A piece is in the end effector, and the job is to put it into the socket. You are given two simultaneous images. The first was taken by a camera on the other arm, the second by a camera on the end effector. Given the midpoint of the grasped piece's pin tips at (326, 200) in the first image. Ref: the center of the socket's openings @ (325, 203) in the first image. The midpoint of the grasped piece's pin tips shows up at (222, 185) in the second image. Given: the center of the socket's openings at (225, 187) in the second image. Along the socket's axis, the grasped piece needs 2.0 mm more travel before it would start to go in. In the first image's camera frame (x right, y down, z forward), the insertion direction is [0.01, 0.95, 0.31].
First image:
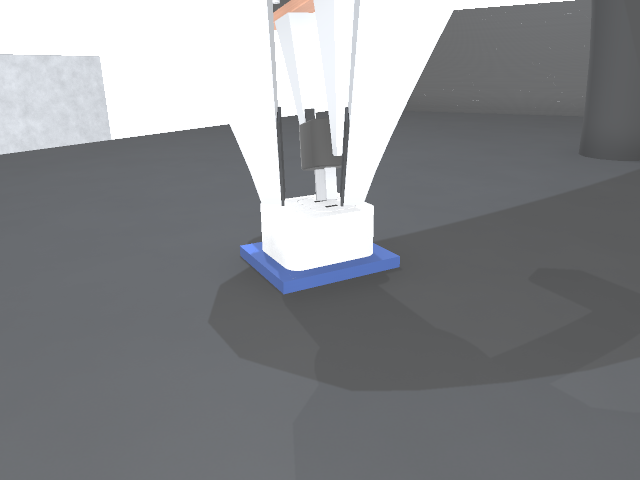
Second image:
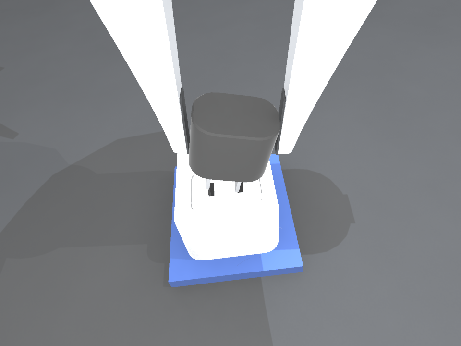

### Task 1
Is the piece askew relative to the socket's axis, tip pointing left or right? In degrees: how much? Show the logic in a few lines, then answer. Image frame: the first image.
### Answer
Tip at (326, 200)
30 mm back along its center line: (323, 145)
If it were straight, that would be at (326, 145)
The difference has a component of 2.7 px left
At about 1.87 px/mm, that's 2.7 / 1.87 = 1.4 mm
Its upper end leans asin(1.4 / 30) = 3° that way, so its tip points right
=> 3° right
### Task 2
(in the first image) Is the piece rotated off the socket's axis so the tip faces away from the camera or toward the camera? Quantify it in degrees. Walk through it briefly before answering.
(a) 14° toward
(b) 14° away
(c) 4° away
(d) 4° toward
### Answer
If it were straight, the piece would be seen about 76° from end-on
It's seen about 90° from end-on
Its upper end leans 90 - 76 = 14° away from the camera, so its tip points toward the camera
=> a
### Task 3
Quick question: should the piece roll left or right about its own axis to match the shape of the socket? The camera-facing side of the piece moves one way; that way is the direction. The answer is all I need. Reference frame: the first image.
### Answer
Right
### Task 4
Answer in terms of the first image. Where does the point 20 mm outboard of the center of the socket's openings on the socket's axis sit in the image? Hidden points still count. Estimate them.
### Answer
(325, 167)
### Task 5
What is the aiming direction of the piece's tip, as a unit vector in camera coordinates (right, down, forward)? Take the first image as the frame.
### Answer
[0.06, 1.00, 0.06]
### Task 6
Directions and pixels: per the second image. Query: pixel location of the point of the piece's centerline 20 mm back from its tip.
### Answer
(228, 156)
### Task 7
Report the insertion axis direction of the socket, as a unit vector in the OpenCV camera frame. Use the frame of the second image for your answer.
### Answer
[0.10, 0.64, 0.76]
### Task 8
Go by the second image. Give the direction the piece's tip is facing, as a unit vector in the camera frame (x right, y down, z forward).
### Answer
[-0.14, 0.59, 0.79]
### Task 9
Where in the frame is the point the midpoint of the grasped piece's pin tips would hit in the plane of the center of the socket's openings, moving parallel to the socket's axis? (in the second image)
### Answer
(222, 187)
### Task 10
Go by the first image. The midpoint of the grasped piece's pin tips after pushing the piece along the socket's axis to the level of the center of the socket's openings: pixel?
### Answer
(326, 203)
